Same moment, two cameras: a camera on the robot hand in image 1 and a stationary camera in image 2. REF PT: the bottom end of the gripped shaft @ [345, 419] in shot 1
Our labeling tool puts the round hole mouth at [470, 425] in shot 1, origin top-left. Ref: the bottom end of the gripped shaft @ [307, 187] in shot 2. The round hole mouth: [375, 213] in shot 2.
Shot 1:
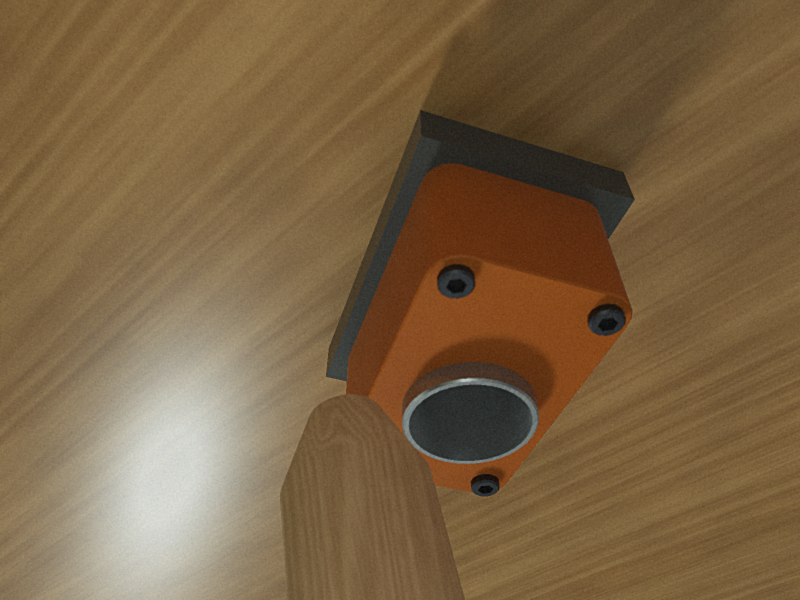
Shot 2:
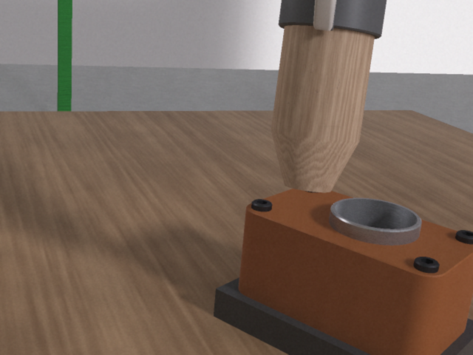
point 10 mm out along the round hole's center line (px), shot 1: [474, 465]
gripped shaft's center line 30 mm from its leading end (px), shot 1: [370, 573]
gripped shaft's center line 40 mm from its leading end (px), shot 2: [327, 47]
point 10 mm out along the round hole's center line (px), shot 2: [380, 183]
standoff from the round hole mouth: 12.2 mm
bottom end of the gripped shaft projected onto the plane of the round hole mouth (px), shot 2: [302, 226]
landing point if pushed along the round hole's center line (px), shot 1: [348, 369]
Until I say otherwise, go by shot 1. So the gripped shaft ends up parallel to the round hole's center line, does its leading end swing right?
yes
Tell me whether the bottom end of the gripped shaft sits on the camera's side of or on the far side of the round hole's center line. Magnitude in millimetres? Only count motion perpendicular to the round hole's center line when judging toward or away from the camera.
camera's side, 17.9 mm
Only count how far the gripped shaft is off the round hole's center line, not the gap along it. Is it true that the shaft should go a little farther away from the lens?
Yes
